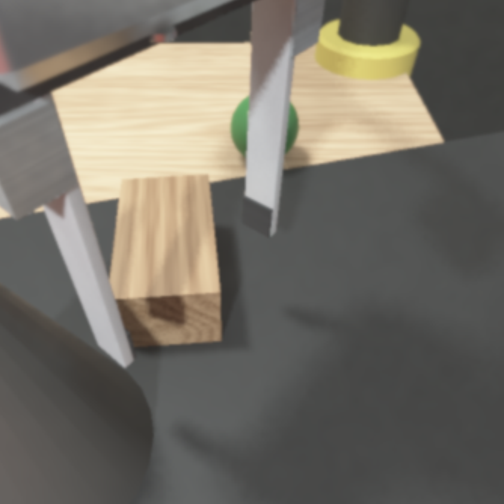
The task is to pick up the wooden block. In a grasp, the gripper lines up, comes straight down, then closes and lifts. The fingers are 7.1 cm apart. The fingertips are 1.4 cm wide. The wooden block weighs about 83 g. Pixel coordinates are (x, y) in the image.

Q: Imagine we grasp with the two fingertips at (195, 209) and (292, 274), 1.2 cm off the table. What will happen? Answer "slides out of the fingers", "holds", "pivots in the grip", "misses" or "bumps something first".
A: bumps something first
